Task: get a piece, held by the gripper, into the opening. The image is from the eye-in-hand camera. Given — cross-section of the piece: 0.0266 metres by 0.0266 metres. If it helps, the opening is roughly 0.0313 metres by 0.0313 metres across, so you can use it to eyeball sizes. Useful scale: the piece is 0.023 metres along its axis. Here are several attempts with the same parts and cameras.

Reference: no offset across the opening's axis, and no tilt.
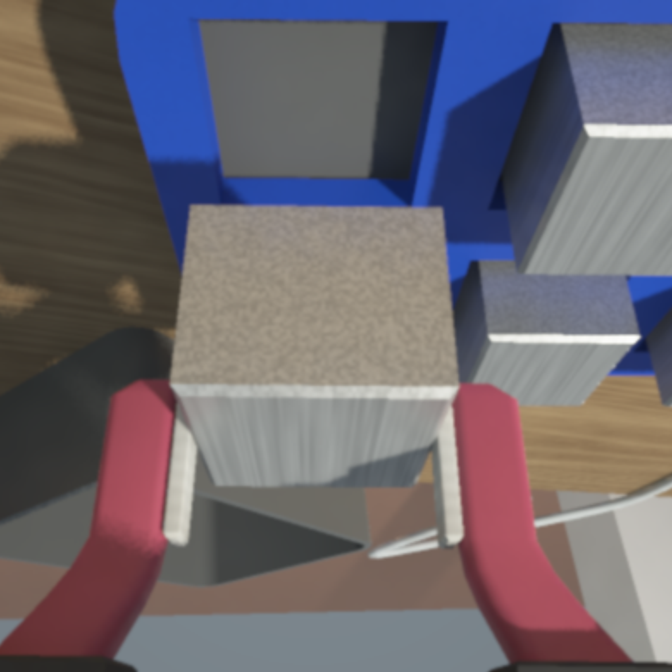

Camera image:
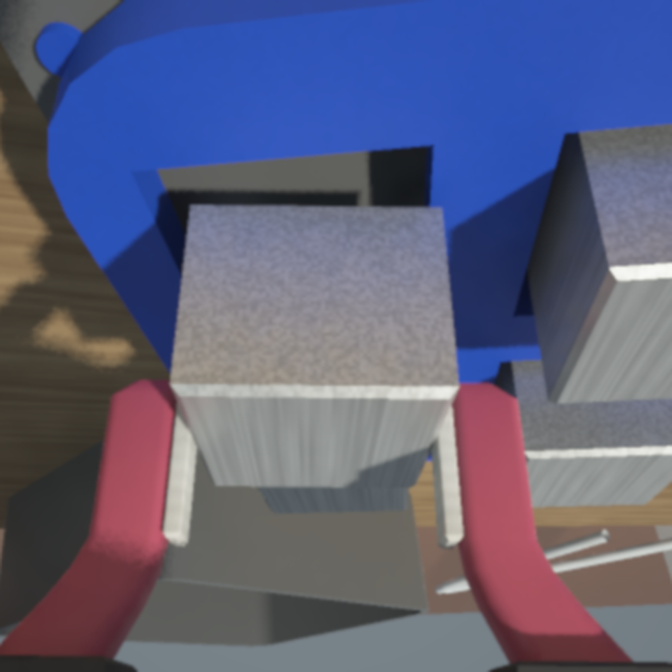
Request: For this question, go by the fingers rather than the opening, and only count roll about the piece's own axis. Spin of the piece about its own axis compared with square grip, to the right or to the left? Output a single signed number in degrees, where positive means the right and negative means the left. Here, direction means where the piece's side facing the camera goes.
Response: 0

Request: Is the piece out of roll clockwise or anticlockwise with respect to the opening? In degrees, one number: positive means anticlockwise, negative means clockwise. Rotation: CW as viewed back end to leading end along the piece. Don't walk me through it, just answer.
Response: -7

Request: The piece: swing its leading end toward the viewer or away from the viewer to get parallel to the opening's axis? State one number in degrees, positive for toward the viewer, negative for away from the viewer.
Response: 0

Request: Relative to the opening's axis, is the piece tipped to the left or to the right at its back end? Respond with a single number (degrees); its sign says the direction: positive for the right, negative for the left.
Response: 0

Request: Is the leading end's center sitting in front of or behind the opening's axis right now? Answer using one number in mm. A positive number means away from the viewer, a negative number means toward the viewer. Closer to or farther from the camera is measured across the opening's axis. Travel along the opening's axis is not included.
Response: 1.8
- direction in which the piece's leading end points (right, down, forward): [0.01, -0.91, 0.42]
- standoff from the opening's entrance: 1.6 mm

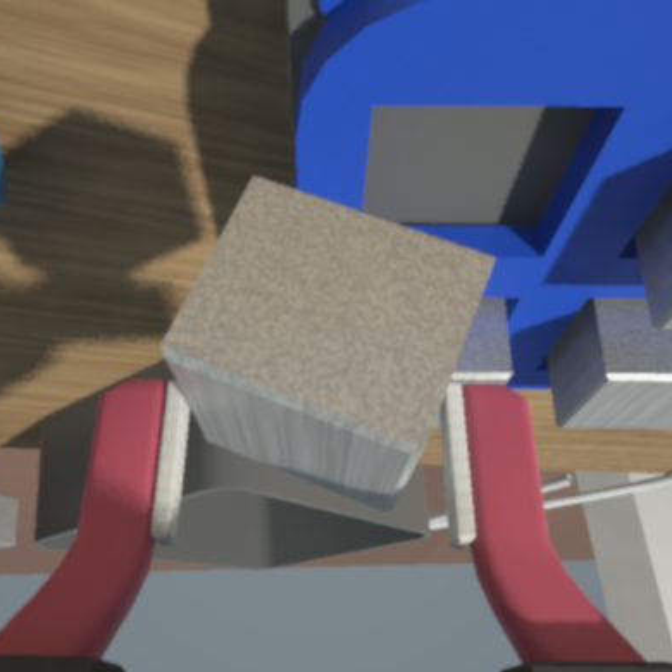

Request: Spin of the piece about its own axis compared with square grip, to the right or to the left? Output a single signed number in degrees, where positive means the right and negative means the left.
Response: 0

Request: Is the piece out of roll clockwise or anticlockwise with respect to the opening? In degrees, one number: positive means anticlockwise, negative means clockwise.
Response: 0

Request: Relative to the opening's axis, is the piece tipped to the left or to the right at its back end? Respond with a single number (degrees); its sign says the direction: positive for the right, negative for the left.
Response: -22

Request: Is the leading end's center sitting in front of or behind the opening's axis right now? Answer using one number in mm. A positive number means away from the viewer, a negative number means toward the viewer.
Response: -11.8
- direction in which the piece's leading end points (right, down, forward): [0.38, -0.87, 0.30]
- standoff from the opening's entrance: 20.8 mm

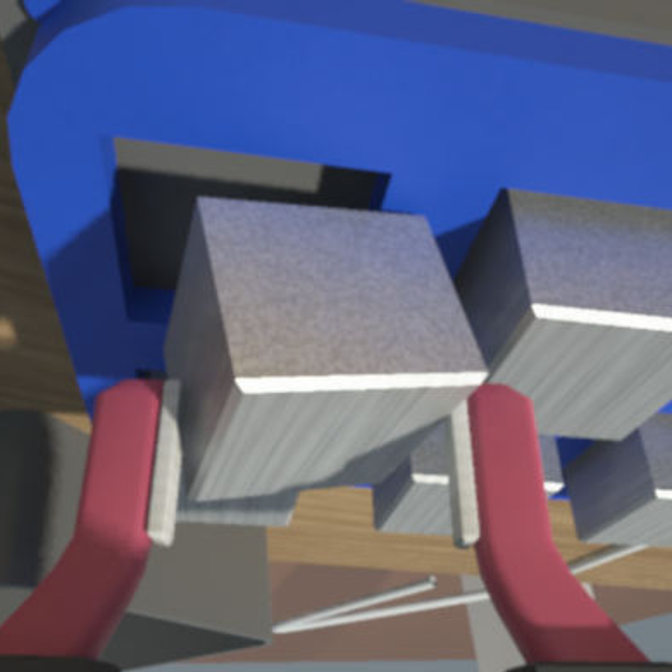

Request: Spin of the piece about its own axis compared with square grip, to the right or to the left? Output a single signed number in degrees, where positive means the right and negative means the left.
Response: 19

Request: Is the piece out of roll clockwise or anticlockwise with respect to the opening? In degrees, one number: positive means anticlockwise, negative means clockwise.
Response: -10

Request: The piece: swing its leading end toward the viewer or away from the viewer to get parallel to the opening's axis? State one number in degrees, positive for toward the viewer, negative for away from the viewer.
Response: -2

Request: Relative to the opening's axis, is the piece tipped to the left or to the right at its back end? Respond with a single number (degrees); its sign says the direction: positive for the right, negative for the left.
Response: 13
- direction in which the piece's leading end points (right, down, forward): [-0.23, -0.88, 0.42]
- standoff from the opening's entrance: 3.7 mm

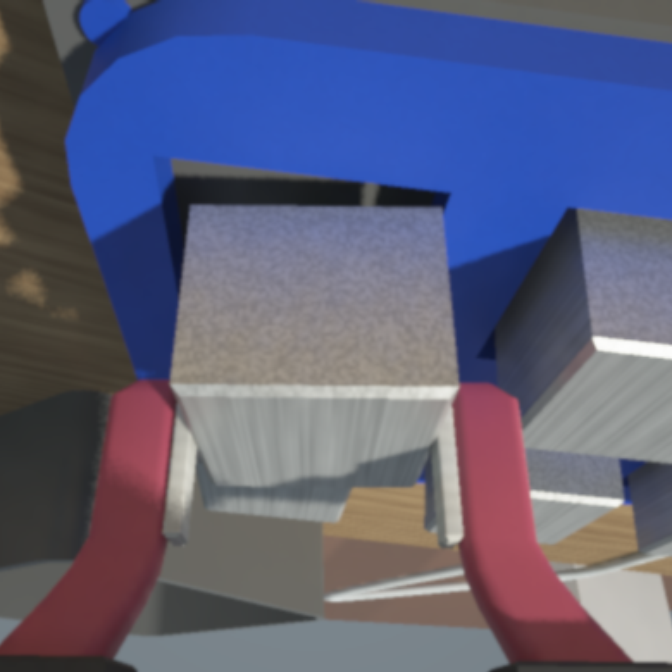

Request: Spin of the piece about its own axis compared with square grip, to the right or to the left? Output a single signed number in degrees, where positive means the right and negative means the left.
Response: 0

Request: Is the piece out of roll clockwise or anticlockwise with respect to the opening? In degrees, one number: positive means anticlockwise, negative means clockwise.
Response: 5

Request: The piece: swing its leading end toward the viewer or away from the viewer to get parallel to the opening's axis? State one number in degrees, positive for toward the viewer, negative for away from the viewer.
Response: 0

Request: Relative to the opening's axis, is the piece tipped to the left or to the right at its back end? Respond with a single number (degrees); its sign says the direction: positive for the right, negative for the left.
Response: 4
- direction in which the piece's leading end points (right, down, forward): [0.01, -0.91, 0.42]
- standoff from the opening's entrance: 1.1 mm

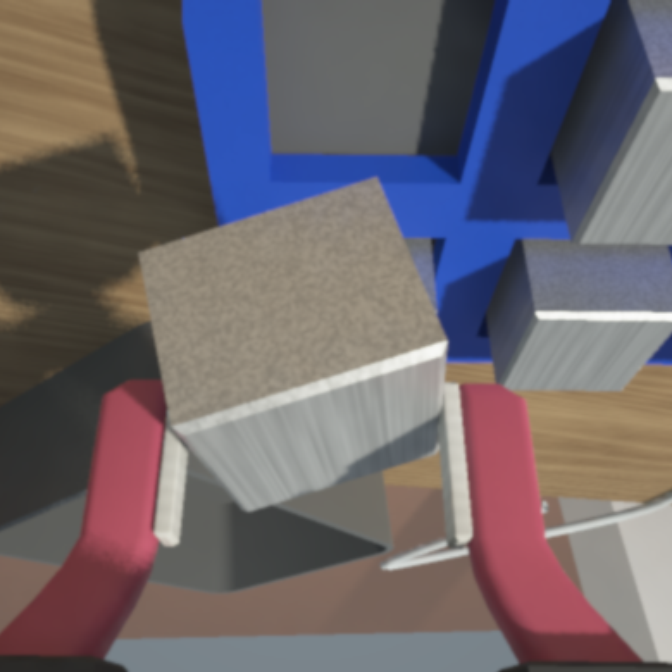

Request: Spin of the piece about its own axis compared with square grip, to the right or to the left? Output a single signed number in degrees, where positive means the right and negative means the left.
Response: -9

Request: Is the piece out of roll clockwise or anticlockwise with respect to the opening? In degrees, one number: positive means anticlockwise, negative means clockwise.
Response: 9

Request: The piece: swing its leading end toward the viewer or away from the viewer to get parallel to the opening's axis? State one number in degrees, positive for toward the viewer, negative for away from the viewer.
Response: -1

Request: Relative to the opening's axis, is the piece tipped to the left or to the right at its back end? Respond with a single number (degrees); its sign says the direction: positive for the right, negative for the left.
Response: 16

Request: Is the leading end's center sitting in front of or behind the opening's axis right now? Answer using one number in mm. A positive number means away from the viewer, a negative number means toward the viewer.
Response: 3.1
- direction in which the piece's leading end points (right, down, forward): [-0.26, -0.87, 0.43]
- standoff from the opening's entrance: 31.0 mm

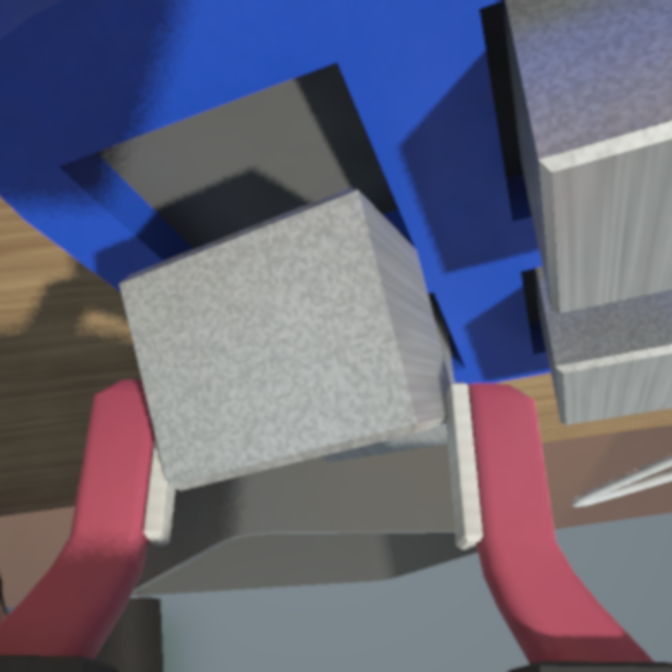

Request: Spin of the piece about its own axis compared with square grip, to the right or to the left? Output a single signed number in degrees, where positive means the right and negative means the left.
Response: -21

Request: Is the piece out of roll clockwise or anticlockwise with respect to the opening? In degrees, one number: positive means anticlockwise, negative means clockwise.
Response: 2

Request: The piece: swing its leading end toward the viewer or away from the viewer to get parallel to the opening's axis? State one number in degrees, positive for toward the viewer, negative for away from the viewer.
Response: -16

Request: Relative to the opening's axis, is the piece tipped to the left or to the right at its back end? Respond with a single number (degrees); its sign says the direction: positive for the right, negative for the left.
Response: 12

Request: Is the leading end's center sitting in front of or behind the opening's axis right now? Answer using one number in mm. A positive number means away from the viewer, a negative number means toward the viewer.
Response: 0.1
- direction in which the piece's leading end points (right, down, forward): [-0.24, -0.97, 0.03]
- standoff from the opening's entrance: 6.5 mm

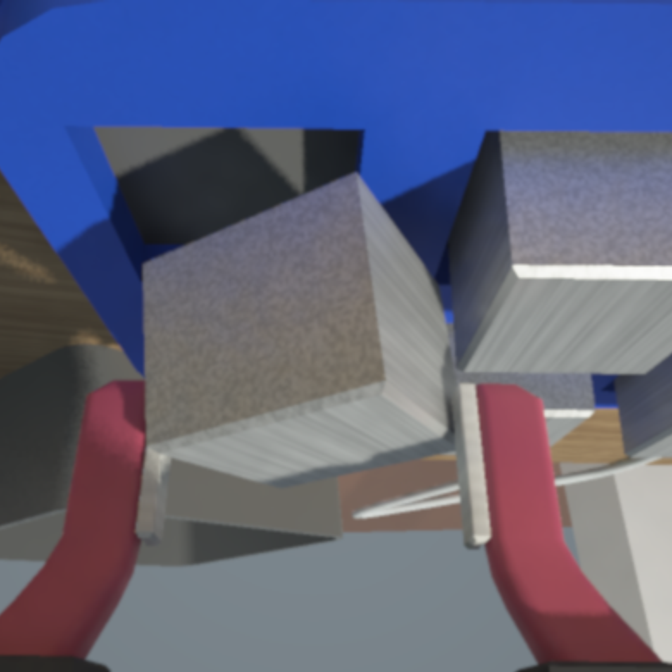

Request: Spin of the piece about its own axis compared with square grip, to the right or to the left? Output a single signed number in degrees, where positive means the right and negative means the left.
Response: -28

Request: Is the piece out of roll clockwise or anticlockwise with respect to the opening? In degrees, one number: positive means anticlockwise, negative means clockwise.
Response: 28

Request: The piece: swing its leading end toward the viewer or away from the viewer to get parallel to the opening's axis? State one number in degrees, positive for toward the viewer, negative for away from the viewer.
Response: 1

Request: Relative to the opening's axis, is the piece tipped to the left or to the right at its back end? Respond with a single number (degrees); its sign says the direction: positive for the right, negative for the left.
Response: 6

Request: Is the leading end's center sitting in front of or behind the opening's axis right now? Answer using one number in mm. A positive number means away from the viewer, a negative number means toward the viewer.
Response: -1.3
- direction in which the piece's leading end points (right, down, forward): [-0.10, -0.95, 0.30]
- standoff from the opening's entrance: 7.6 mm
